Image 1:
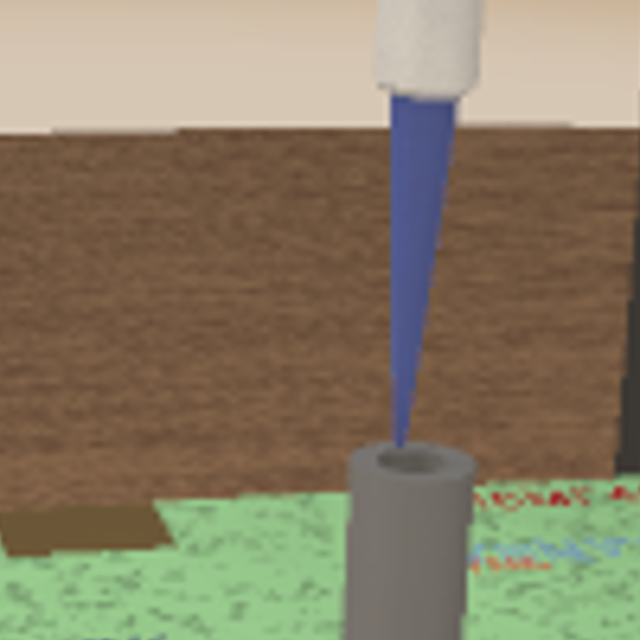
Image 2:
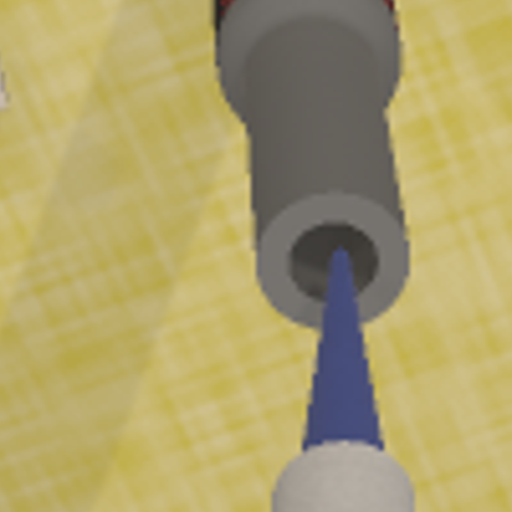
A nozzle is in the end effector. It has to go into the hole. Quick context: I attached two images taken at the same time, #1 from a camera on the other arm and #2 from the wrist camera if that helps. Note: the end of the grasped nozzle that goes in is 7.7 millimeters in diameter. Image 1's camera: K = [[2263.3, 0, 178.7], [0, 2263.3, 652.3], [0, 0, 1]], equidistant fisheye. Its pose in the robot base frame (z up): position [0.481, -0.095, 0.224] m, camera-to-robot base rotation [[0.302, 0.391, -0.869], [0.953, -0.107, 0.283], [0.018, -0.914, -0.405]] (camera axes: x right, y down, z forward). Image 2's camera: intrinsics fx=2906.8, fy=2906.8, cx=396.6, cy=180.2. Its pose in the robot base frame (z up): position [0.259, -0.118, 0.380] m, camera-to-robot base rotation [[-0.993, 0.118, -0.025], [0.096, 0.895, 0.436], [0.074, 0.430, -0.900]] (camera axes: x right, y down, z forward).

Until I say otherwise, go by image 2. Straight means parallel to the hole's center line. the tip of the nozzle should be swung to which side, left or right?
left
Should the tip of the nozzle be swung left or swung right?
It should be swung left.
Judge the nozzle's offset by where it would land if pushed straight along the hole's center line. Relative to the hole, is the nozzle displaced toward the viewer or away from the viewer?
Toward the viewer
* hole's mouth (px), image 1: (413,461)
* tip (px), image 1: (399,444)
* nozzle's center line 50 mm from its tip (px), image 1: (430,8)
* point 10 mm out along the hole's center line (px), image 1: (417,377)
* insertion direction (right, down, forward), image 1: [-0.02, 0.91, 0.41]
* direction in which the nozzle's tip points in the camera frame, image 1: [-0.03, 0.89, 0.45]
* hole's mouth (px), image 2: (333,262)
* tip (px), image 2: (340,256)
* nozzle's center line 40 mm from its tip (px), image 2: (343,489)
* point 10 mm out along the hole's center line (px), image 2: (339,313)
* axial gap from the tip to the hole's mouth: 1.9 mm
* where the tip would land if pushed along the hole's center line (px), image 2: (339,246)
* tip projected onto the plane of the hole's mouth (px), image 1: (398,460)
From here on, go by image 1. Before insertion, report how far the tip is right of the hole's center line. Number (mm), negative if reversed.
-1.7
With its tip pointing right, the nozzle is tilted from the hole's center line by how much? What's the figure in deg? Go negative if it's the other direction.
-1
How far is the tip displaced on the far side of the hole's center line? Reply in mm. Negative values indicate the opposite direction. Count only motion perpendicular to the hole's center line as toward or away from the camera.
0.0
